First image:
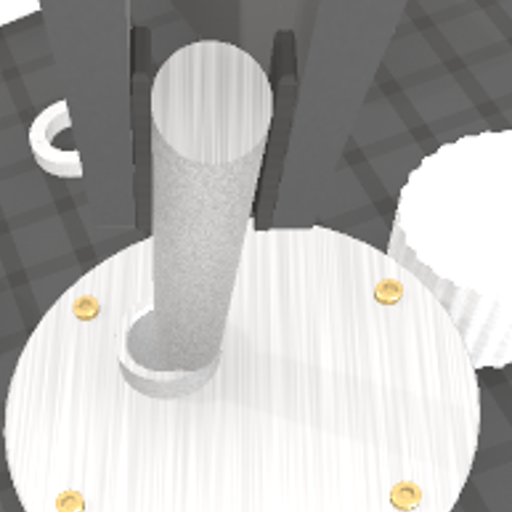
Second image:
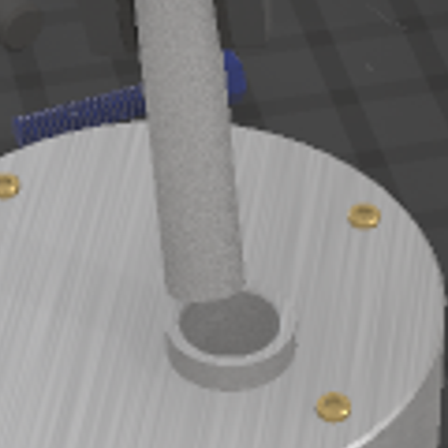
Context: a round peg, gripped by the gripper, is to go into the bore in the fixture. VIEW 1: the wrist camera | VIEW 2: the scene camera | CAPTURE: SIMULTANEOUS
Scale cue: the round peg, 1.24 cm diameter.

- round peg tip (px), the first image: (187, 337)
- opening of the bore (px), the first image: (166, 336)
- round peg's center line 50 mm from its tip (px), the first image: (208, 134)
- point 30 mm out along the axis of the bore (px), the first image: (144, 187)
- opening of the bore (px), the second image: (230, 320)
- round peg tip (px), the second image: (205, 285)
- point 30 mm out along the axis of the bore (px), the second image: (229, 170)
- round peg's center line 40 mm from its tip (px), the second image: (180, 41)
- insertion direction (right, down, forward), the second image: [-0.01, 0.80, 0.60]
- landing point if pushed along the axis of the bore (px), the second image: (205, 302)
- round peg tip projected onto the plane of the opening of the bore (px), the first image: (189, 350)
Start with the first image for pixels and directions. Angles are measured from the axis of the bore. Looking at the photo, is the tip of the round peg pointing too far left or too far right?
It's pointing too far left.
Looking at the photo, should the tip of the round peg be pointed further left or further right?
It should be pointed further right.
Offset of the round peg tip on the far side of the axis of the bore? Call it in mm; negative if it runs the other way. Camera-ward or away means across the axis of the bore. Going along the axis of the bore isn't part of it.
-4
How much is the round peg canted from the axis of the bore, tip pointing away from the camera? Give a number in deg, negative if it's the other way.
19
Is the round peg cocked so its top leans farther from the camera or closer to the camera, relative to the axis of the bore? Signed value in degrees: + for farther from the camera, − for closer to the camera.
-19
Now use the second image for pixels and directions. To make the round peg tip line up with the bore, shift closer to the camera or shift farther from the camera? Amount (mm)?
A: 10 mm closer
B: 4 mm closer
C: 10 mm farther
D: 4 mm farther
B
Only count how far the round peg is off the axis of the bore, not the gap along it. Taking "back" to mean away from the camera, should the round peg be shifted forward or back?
forward
